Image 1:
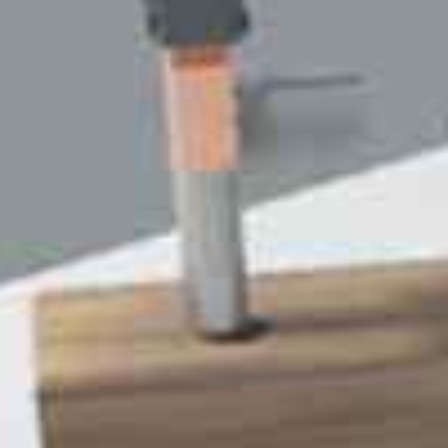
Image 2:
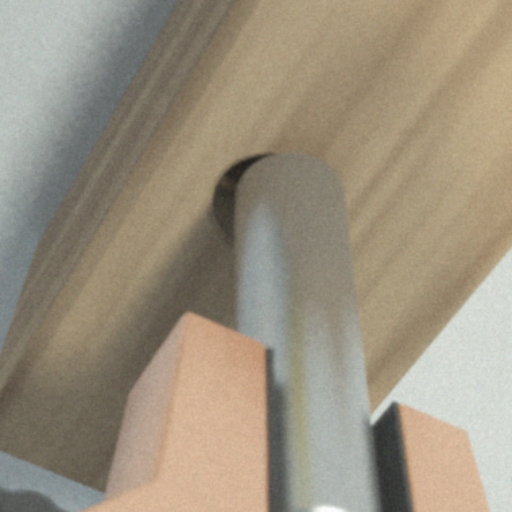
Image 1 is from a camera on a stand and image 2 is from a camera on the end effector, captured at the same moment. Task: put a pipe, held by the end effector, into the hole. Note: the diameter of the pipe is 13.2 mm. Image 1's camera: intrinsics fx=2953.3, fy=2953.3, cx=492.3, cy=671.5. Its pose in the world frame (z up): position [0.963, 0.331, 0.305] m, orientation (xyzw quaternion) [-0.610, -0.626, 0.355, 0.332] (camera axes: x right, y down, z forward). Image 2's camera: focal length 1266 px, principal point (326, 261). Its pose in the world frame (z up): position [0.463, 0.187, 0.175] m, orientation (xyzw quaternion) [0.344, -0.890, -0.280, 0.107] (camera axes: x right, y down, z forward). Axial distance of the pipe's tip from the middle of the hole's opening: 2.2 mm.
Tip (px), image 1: (217, 319)
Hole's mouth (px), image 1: (235, 329)
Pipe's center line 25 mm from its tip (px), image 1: (208, 203)
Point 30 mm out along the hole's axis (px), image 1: (226, 193)
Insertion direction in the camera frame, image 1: [0.02, 0.85, 0.53]
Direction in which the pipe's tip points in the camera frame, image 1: [0.03, 0.88, 0.48]
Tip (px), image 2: (290, 199)
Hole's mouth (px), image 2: (269, 207)
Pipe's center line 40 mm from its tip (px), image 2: (302, 437)
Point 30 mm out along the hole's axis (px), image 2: (258, 365)
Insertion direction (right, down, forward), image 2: [0.00, -0.57, 0.82]
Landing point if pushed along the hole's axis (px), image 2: (290, 189)
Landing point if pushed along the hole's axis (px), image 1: (218, 329)

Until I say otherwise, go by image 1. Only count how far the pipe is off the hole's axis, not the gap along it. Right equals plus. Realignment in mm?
3.6 mm

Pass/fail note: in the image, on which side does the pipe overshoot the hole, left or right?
Left

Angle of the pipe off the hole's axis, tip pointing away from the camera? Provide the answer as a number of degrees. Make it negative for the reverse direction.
-3.5

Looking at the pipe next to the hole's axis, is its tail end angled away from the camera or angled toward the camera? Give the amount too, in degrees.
Away, 3.5°

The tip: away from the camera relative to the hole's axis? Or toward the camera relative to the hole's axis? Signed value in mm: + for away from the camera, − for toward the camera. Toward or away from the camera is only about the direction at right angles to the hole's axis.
0.7

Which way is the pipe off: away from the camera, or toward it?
away

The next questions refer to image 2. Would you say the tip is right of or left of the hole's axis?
Right

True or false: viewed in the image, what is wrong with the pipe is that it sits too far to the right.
True
